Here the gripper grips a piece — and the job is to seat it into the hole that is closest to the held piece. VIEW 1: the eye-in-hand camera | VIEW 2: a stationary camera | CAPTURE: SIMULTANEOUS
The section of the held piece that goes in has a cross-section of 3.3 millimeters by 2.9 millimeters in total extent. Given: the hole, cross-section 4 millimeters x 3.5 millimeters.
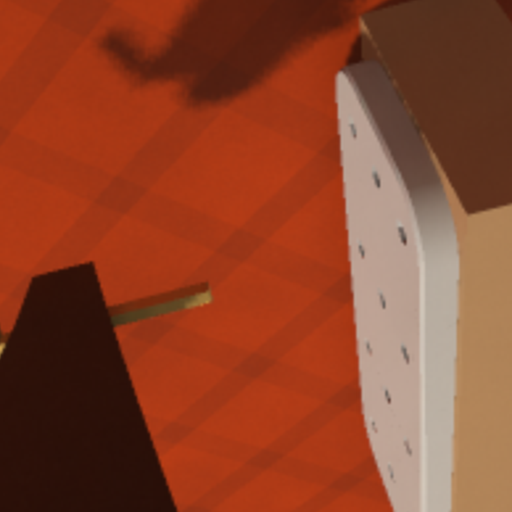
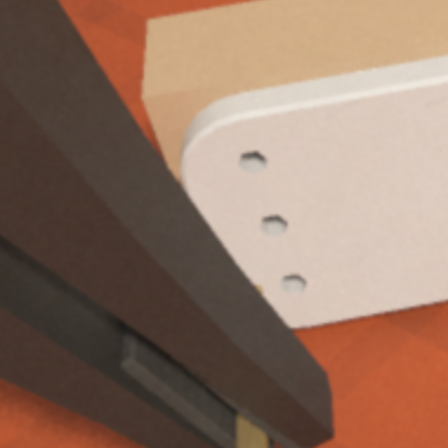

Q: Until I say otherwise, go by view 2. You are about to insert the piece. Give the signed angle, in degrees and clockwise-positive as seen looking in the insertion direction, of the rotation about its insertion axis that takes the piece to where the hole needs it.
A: +24°
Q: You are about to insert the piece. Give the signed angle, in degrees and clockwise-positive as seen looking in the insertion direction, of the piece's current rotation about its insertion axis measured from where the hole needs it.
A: -24°
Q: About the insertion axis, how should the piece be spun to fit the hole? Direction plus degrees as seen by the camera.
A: CW 24°
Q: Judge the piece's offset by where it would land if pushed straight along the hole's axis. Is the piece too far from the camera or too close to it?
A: Too close to the camera, by 1.9 mm.
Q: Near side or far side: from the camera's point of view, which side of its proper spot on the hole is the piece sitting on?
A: Near side
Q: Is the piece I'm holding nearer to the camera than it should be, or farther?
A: It's nearer than it should be.
